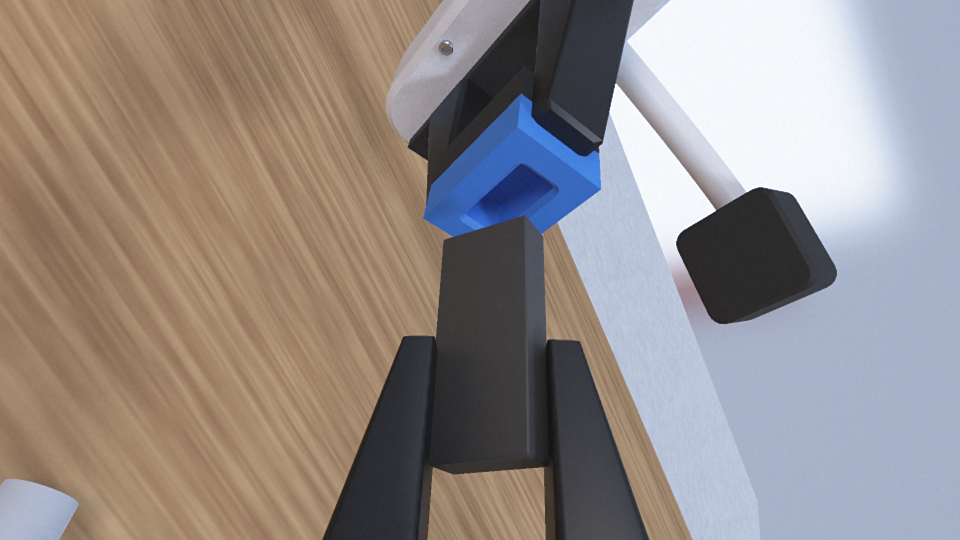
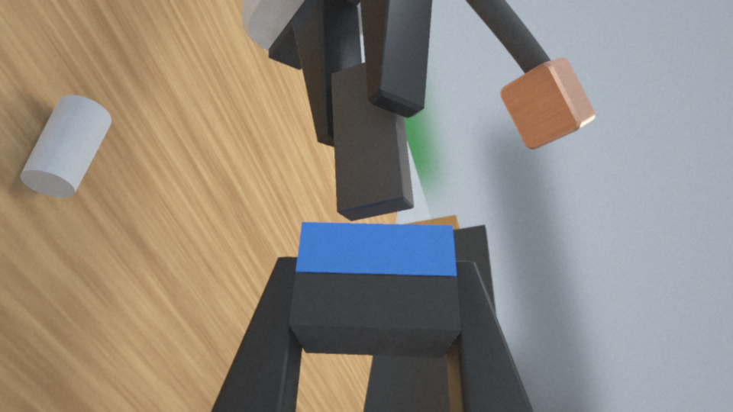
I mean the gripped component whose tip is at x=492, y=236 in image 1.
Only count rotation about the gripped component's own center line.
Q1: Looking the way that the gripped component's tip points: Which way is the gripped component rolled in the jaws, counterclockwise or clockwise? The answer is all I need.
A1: counterclockwise
